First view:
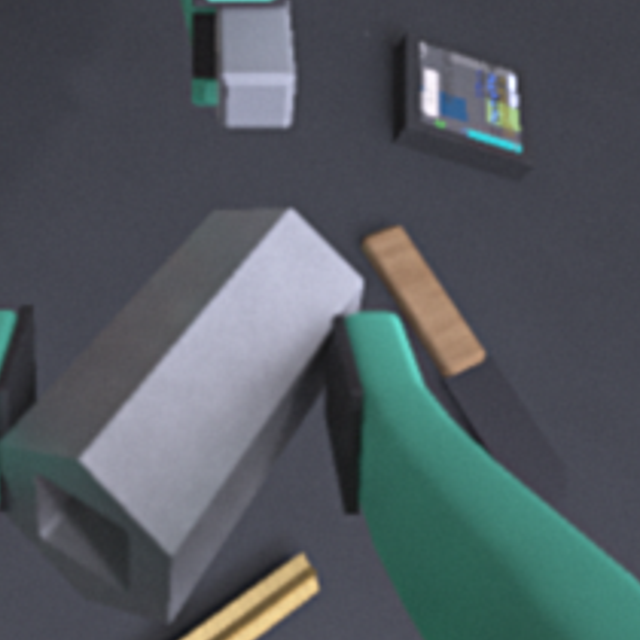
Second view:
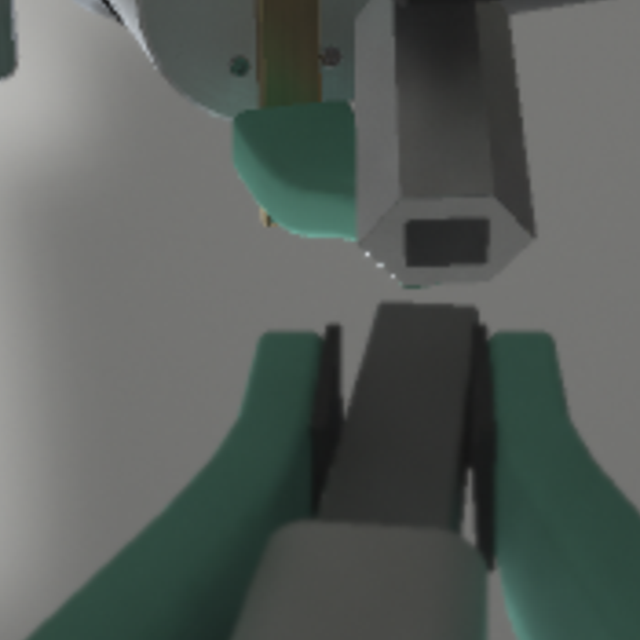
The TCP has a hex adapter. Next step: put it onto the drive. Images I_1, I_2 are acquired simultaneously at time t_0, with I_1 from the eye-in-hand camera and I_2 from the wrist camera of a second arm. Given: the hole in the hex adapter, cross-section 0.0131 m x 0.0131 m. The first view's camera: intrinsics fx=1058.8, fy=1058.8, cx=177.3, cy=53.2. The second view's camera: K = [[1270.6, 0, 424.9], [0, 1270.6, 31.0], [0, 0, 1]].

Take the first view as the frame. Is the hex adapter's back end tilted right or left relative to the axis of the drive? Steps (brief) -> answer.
Leading end at [282, 277]
30 mm back along its center line: [169, 422]
If it were straight, that would be at [296, 475]
The difference has a component of 123.9 px left
At about 7.97 px/mm, that's 123.9 / 7.97 = 15.5 mm
Its back end leans asin(15.5 / 30) = 31° that way, so its leading end points right
Final answer: left

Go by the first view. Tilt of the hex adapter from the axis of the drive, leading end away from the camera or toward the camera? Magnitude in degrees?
away, 12°

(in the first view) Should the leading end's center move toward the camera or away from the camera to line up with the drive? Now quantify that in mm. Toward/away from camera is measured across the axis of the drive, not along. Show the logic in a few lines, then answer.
The first view: leading end at [282, 277], drive at [256, 106]
The second view: leading end at [447, 242], drive at [428, 344]
Let g be the gap along the axis, d the offset away from the first view's camera, and s the offset to the right in the first view
s ≈ 2.4 mm
In the first view it looks 25.1 mm out along the axis: 0.7 g + 0.71 d - 0.01 s = 25.1
In the second view it looks -0.2 mm across the axis (right is positive): 1.0 d + 0.08 s = -0.2
Solving: g = 36.3 mm, d = -0.4 mm
Final answer: away, 0.4 mm

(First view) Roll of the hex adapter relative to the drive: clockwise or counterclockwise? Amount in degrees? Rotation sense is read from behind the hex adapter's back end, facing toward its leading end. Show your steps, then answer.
Across its leading end, its midline runs from [212, 244] to [358, 313]
Matched to the drive, that would run from [212, 243] to [358, 314]
So it's rolled about 0°
Final answer: 0°
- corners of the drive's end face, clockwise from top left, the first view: [226, 83], [289, 84], [285, 128], [224, 127]
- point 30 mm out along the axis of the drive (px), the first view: [264, 246]
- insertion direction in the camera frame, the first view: [0.01, -0.67, 0.75]
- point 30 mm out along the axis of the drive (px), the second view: [447, 245]
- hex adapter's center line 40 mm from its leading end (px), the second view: [434, 50]
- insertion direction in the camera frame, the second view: [-0.10, 0.25, -0.96]
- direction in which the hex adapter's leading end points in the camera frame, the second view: [0.04, 0.73, -0.68]
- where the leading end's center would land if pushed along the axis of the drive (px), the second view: [424, 360]
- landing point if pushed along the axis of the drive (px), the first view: [270, 104]

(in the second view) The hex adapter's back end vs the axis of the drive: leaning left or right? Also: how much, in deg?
left, 12°
